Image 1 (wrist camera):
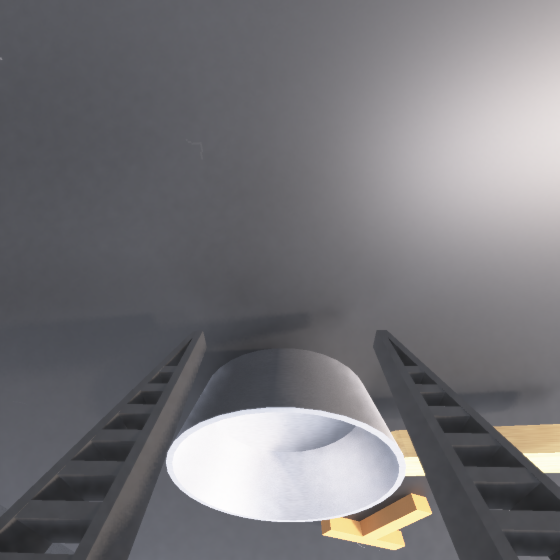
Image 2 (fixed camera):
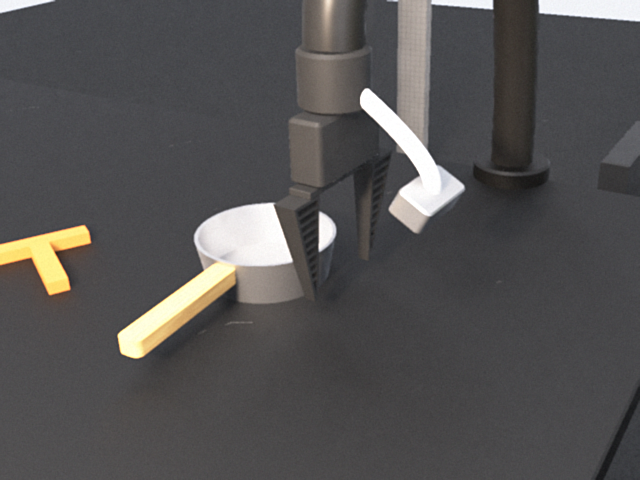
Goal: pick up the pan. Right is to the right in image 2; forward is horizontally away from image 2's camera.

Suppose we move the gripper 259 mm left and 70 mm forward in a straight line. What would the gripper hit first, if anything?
The pan
